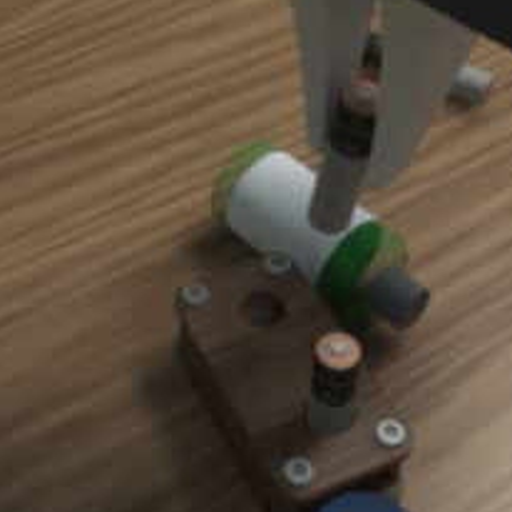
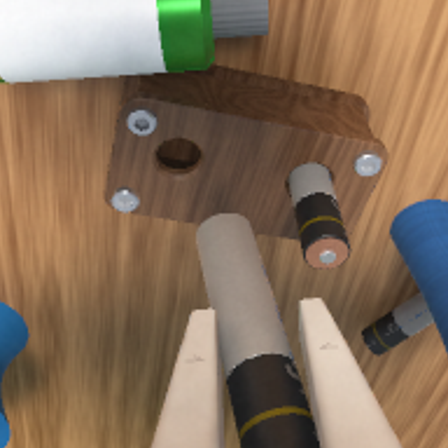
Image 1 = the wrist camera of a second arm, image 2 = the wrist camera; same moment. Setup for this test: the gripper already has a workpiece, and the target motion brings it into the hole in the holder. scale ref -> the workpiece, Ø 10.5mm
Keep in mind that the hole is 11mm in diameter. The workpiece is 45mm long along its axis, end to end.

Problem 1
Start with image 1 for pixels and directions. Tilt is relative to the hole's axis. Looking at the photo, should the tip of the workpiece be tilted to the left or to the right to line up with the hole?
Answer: To the right.
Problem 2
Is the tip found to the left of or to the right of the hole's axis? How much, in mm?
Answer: 13.7 mm right
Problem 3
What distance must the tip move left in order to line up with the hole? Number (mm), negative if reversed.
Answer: 13.7
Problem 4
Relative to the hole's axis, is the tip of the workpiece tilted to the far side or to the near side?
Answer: far side
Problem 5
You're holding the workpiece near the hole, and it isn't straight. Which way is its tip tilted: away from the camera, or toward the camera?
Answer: away
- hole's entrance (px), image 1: (264, 308)
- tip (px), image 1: (328, 217)
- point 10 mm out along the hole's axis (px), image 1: (265, 283)
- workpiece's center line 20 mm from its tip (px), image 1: (343, 166)
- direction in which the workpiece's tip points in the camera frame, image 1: [-0.06, 0.65, 0.76]
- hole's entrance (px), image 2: (178, 159)
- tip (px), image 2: (223, 232)
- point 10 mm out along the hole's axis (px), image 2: (177, 186)
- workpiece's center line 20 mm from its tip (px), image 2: (247, 321)
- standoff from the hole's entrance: 35.6 mm
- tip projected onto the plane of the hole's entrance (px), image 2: (217, 123)
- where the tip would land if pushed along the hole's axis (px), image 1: (318, 311)
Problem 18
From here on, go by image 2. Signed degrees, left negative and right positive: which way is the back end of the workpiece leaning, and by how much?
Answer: +9°
